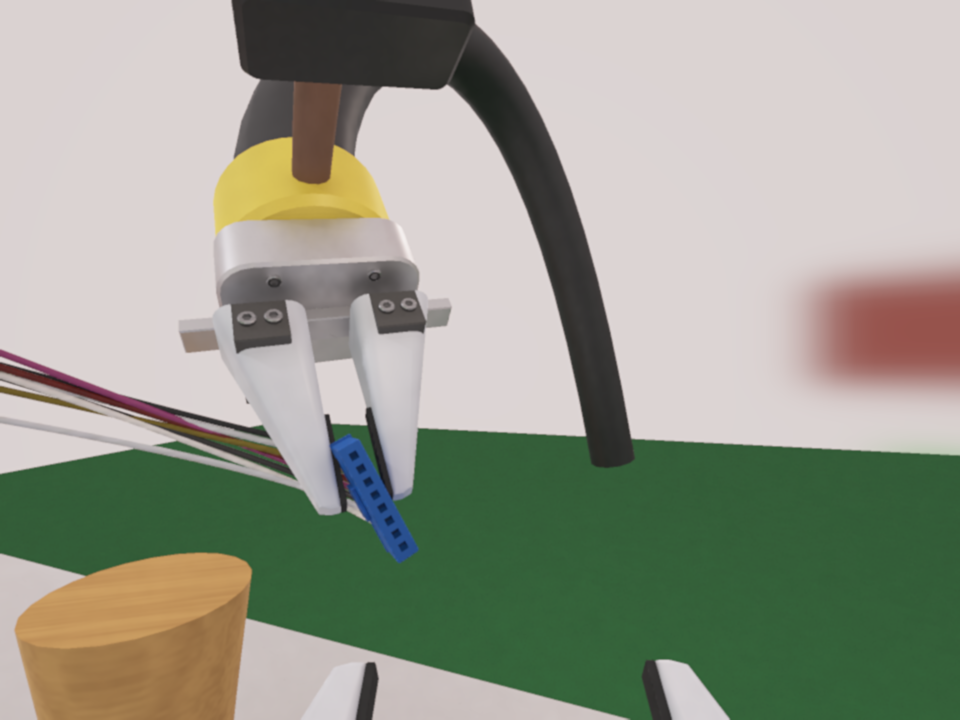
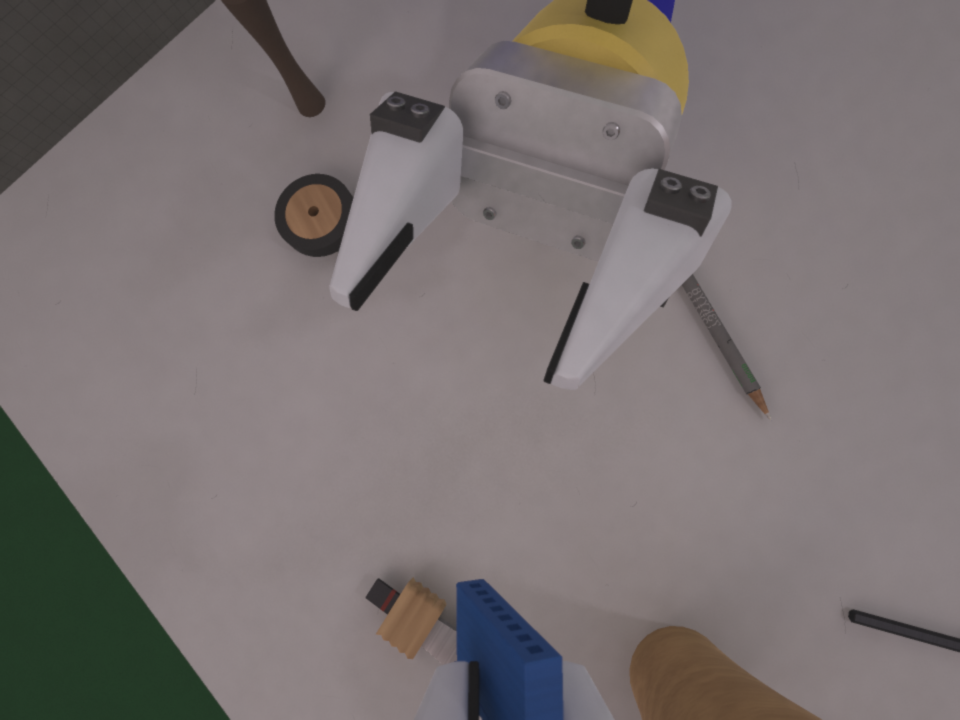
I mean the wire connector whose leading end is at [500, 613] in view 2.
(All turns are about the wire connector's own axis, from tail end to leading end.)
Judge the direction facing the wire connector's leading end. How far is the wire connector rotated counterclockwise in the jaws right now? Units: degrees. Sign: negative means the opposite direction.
20

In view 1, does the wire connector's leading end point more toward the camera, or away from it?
toward

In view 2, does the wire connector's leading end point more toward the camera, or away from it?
toward

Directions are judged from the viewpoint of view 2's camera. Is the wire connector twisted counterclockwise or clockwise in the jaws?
counterclockwise
